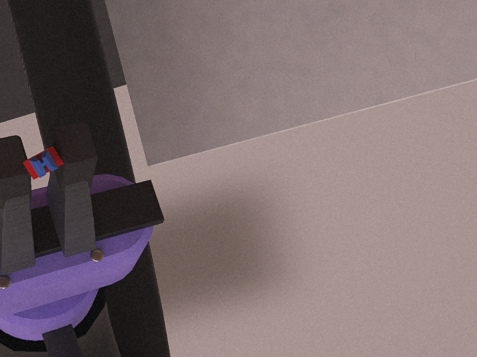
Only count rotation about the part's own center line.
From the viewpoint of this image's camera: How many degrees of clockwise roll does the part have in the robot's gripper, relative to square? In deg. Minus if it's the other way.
-16
